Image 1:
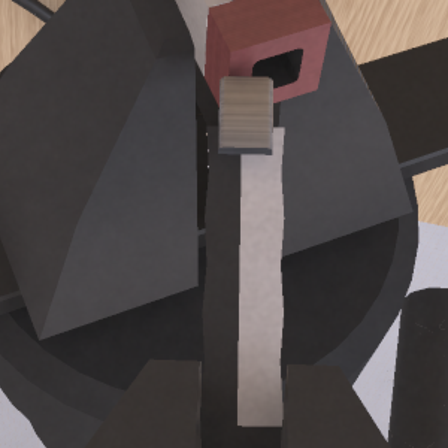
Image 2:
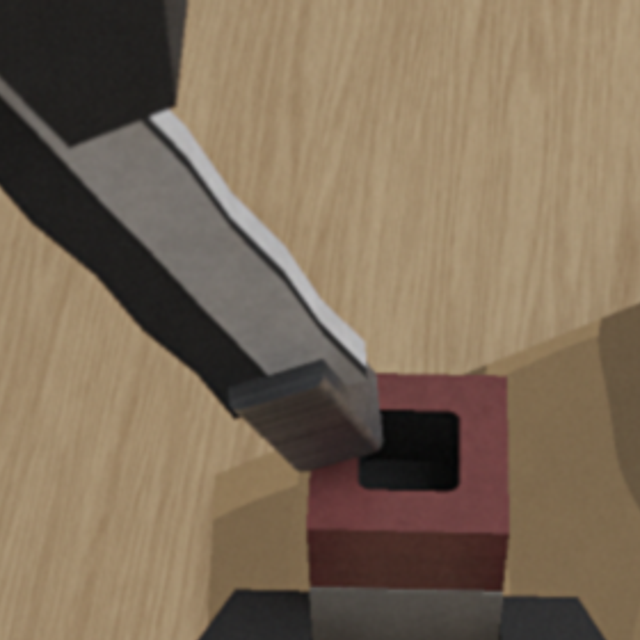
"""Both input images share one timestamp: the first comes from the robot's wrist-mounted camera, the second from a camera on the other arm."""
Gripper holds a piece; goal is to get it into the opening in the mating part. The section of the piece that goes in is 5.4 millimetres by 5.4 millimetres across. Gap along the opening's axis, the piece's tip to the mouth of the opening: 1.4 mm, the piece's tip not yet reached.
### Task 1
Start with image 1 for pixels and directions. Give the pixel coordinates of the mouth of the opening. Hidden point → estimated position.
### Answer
[276, 72]
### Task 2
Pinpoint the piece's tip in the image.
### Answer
[246, 88]
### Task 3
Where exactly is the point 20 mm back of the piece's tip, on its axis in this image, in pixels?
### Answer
[243, 272]
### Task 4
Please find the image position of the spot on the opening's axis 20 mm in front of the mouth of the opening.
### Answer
[357, 226]
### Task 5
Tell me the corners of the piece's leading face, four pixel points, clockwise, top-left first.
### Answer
[219, 75], [273, 76], [271, 101], [219, 100]
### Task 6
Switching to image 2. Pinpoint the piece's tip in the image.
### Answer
[336, 422]
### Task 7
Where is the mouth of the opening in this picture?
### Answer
[409, 449]
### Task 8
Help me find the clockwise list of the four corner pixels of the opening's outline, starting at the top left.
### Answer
[360, 408], [461, 410], [460, 492], [356, 490]
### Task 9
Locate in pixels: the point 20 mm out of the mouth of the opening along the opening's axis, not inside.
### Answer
[415, 191]
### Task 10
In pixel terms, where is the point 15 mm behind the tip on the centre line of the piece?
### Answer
[209, 285]
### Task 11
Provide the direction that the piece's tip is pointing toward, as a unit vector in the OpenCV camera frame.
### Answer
[0.39, 0.39, 0.84]
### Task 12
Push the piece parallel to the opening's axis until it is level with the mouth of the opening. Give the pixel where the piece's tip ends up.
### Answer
[337, 437]
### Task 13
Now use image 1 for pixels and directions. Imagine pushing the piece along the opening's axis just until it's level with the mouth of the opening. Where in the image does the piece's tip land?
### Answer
[240, 78]
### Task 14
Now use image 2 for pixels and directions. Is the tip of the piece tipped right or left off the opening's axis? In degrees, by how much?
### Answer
right, 23 deg
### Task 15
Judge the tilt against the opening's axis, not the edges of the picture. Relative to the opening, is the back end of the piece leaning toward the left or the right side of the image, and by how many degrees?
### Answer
Toward the left side, 23 degrees
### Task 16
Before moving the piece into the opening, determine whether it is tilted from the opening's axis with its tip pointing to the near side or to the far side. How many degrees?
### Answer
far side, 9 deg
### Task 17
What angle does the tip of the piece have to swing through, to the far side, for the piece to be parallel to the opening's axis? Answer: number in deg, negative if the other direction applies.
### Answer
-9
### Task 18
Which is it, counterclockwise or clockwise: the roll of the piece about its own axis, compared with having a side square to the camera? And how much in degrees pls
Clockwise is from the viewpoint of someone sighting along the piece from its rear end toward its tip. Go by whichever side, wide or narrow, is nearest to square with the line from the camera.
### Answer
clockwise, 32 deg
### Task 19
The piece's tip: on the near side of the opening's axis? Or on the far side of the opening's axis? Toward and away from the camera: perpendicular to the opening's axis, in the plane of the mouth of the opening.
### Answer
far side
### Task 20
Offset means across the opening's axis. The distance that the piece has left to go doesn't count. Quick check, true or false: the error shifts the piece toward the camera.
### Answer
False
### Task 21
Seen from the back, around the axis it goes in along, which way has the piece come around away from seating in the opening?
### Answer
Counterclockwise
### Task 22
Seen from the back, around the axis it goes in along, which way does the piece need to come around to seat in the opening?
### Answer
Clockwise
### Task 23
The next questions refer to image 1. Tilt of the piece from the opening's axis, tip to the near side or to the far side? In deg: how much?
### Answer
0 deg
